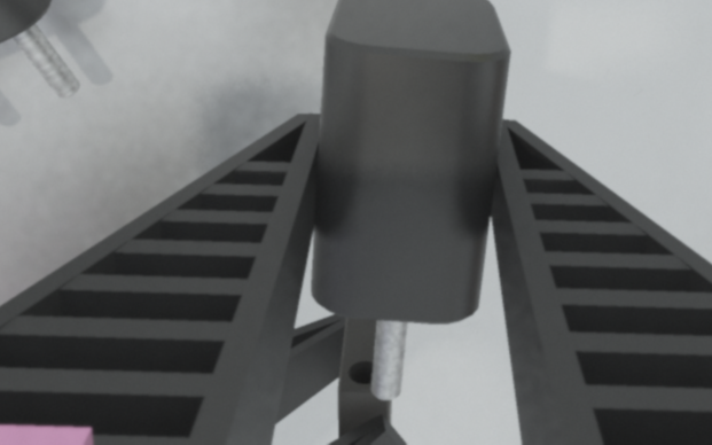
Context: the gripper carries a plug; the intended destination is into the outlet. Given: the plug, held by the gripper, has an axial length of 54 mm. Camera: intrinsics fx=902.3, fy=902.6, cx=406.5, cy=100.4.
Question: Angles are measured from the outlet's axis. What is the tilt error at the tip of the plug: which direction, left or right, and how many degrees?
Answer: Left, 4°
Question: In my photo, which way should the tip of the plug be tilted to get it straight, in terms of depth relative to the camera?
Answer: Away from the camera
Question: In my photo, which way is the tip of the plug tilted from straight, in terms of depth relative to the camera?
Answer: Toward the camera
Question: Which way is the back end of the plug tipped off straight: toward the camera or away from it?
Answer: The back end is tipped away from the camera.
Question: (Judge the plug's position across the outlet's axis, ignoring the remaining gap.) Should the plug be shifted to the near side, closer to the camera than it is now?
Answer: No
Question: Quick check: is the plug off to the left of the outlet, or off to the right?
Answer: It's off to the right.
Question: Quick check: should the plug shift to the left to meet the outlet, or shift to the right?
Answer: It should shift to the left.
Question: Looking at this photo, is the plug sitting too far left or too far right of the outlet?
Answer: It's sitting too far right.
